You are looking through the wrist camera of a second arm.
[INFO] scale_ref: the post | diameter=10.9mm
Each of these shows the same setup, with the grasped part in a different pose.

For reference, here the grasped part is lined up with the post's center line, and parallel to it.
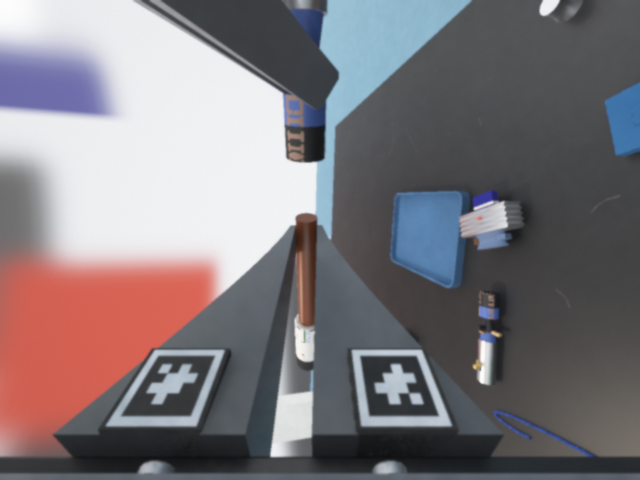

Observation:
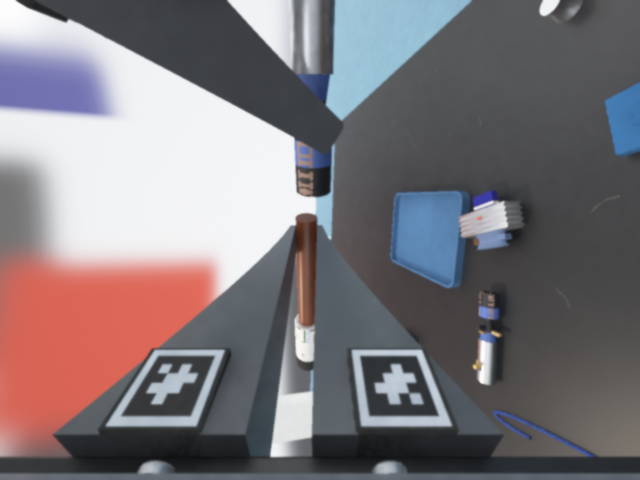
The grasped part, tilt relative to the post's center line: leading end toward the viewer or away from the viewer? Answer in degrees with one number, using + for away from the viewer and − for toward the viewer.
0
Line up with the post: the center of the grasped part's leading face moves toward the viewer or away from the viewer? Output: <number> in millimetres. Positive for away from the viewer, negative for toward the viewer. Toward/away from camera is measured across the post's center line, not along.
-5.8
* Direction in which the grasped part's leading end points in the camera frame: [-0.01, 0.86, 0.52]

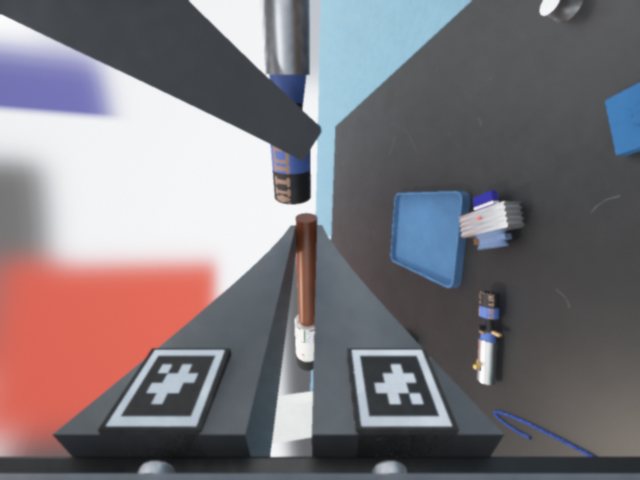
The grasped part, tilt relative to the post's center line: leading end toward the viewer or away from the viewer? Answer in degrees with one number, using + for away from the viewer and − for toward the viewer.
0
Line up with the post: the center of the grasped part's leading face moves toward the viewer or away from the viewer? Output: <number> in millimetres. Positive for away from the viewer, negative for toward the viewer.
1.5
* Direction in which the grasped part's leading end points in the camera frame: [-0.01, 0.86, 0.51]

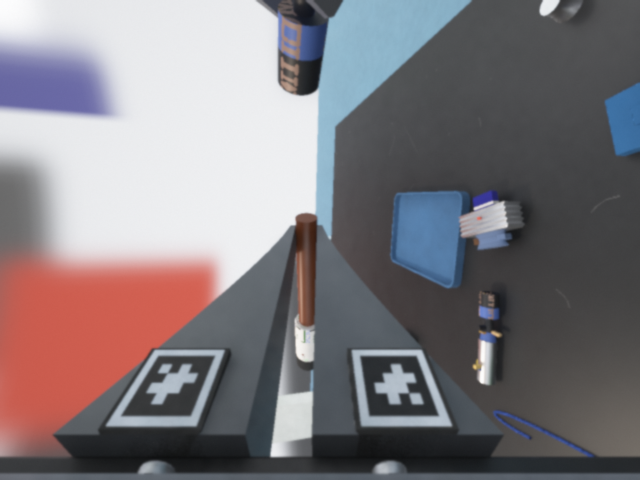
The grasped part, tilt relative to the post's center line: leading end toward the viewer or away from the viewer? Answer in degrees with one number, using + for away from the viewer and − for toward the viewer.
33
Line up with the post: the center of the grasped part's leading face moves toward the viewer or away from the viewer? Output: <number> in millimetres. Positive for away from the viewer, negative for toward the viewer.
-9.8
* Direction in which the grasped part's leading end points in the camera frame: [-0.15, 0.43, 0.89]

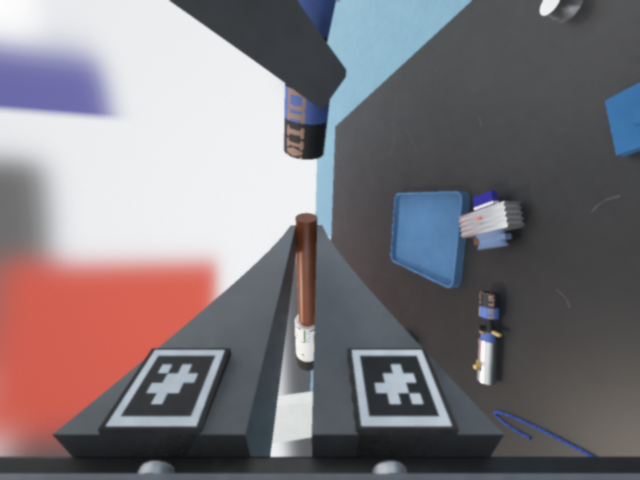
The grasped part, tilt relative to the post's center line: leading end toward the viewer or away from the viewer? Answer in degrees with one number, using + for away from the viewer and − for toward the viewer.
9
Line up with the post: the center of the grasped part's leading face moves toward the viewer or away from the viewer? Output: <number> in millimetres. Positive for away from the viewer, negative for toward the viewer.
2.1
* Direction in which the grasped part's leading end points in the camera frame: [-0.10, 0.77, 0.63]

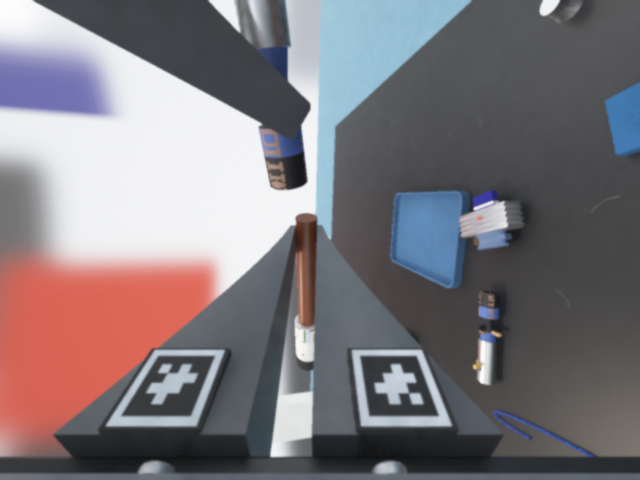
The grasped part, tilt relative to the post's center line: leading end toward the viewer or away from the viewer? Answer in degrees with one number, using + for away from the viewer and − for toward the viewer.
2
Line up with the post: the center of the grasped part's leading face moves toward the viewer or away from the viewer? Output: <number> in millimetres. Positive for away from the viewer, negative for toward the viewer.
3.3
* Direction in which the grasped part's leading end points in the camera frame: [0.09, 0.84, 0.54]

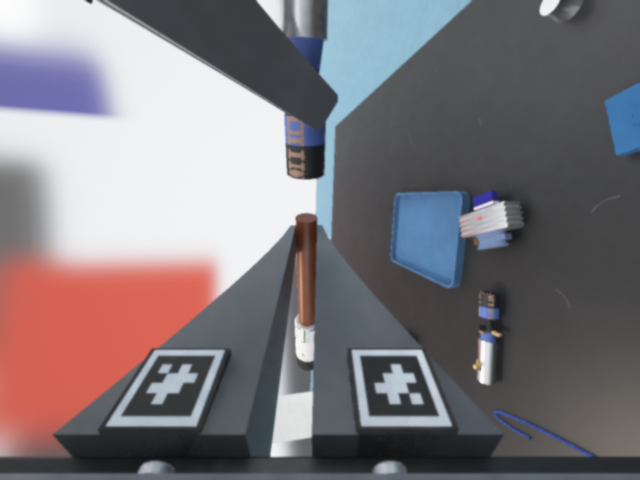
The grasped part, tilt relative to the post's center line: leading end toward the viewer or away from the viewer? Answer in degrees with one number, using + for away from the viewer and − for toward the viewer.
0
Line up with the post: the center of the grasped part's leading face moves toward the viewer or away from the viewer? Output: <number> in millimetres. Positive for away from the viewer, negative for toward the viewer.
0.0
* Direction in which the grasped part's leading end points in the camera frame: [-0.02, 0.86, 0.51]

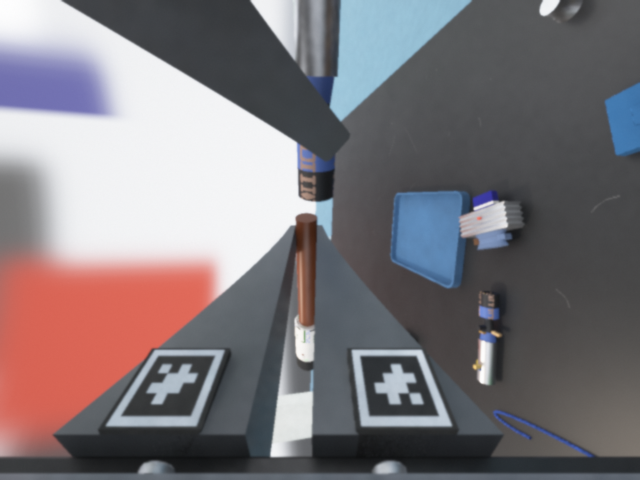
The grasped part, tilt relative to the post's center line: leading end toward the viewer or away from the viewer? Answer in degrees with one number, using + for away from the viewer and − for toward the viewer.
0
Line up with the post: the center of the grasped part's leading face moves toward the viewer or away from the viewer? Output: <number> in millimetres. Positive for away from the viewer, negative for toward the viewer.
-2.3
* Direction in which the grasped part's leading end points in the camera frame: [-0.01, 0.86, 0.51]
